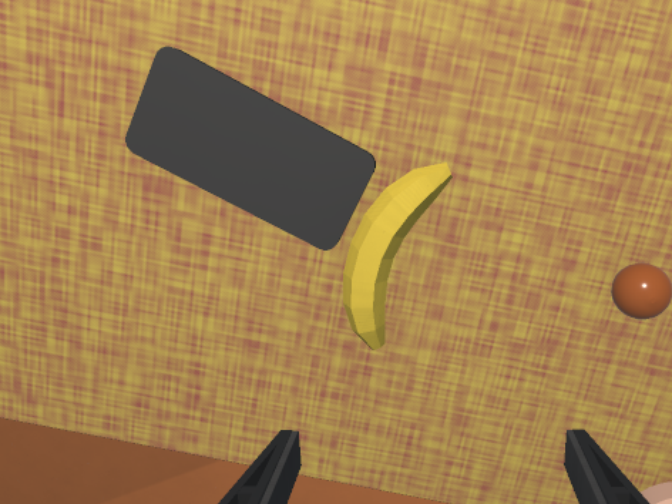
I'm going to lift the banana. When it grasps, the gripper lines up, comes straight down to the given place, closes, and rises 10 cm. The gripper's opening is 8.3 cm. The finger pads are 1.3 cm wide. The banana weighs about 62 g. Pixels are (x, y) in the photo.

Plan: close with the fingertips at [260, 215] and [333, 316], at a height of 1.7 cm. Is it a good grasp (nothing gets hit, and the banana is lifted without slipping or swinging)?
No.
